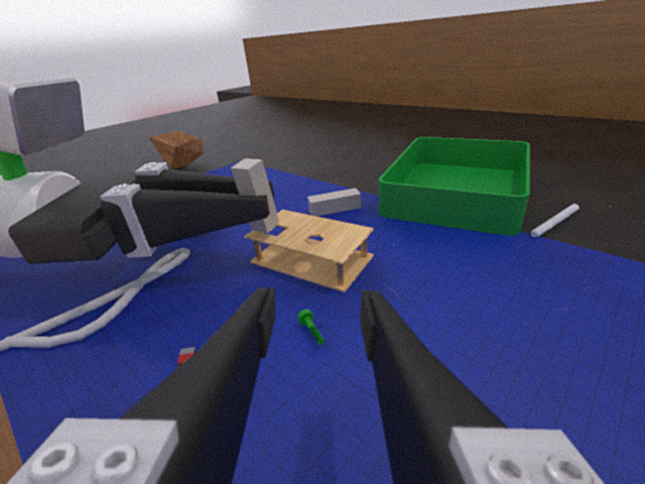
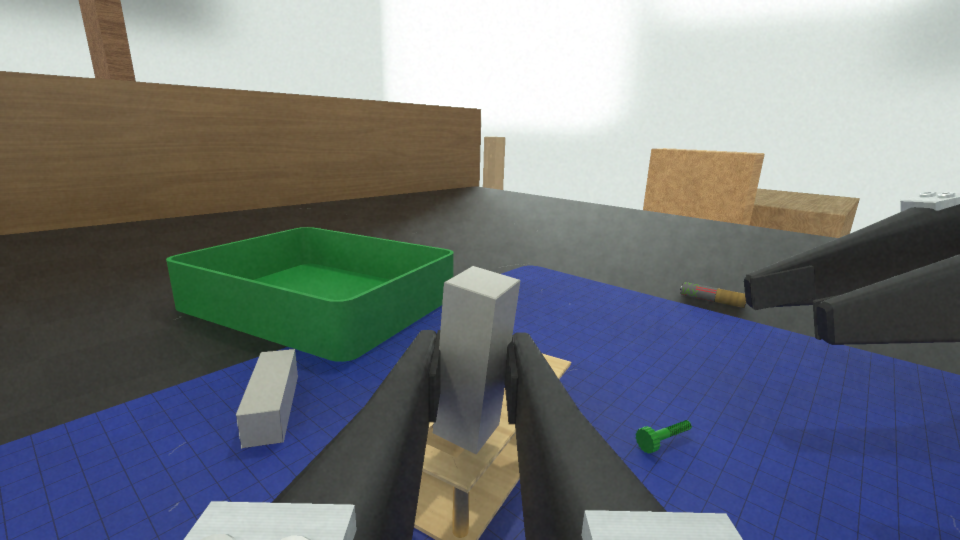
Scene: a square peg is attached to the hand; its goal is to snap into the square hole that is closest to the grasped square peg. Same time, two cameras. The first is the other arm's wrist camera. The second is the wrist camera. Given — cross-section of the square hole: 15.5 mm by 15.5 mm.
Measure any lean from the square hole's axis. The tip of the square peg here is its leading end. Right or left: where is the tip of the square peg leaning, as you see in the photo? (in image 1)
right
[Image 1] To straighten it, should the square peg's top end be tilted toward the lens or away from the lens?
Away from the lens, 3 degrees.
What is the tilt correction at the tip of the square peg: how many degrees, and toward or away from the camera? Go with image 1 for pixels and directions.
3° toward the camera
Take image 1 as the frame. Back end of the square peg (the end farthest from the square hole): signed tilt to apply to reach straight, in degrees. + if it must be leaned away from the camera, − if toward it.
3°
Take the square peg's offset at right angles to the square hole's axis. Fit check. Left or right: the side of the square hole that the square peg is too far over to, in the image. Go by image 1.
Left
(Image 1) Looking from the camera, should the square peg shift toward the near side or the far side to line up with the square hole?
Far side
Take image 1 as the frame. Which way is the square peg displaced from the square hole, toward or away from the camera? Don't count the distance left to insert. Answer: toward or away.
toward
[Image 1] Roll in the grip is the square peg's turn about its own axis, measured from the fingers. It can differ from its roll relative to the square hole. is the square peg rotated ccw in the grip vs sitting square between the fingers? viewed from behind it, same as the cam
no
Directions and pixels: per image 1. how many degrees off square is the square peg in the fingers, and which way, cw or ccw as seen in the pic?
28° cw
